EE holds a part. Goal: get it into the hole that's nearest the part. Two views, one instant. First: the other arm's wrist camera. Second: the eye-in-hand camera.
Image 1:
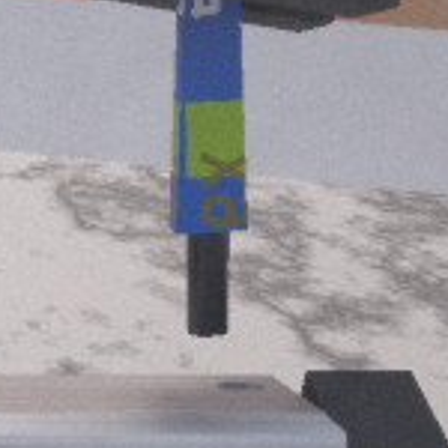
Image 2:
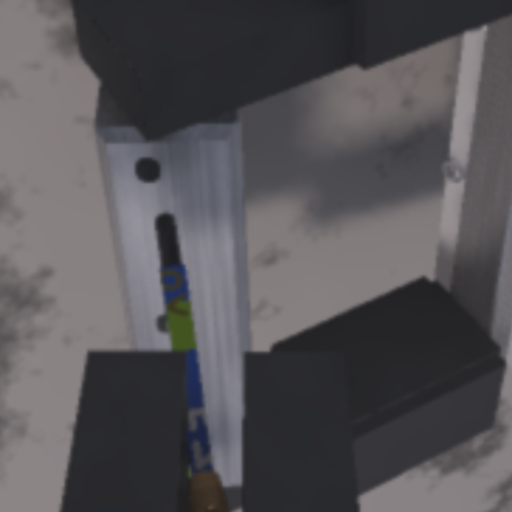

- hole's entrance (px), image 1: (240, 386)
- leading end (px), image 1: (207, 332)
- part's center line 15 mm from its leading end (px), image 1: (208, 171)
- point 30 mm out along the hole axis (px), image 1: (250, 63)
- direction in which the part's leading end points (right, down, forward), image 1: [0.06, 0.97, 0.25]
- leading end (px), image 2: (165, 222)
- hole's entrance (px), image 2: (147, 170)
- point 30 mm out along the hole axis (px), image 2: (132, 360)
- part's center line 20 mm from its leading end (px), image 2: (185, 354)
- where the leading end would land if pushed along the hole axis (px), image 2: (166, 191)
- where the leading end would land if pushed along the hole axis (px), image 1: (206, 391)
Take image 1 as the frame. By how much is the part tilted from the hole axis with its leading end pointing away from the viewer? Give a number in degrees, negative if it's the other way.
9
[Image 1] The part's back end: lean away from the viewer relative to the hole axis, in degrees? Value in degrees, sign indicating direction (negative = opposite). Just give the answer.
-9
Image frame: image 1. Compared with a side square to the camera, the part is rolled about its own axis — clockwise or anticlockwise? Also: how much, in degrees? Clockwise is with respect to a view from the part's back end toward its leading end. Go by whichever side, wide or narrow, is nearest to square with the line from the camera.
Hard to tell from this view: probably between 6° clockwise and 27° anticlockwise. I'd look again from closer, or from another side.
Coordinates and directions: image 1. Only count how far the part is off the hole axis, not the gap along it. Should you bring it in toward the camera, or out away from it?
Out away from it
